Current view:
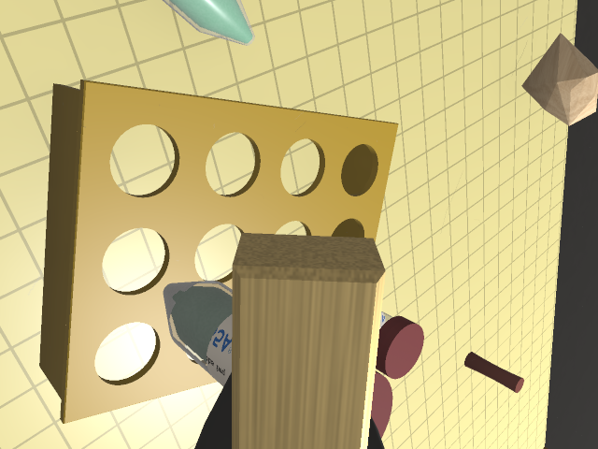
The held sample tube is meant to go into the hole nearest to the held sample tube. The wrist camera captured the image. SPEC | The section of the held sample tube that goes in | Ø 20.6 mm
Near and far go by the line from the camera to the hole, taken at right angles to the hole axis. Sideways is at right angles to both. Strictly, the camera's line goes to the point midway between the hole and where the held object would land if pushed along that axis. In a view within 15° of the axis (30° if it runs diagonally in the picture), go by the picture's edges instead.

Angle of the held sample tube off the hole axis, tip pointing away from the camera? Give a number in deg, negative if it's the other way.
0
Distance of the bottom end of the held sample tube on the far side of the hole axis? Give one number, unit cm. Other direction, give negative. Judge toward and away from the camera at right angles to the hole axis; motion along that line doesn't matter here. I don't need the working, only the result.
+0.10
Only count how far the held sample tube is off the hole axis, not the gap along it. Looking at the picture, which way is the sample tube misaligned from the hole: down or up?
Down
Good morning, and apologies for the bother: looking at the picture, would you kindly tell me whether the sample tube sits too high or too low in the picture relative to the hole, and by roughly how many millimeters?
Too low, by 0.9 mm
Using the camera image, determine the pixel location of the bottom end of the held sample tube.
[170, 291]
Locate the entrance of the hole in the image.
[137, 261]
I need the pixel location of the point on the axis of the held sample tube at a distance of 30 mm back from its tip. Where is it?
[225, 333]
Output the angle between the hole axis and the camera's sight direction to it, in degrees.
32°
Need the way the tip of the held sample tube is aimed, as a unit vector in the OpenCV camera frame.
[-0.65, -0.28, 0.71]
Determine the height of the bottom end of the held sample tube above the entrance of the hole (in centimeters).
2.32 cm
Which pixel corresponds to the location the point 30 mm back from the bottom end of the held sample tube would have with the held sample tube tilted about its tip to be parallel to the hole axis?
[225, 333]
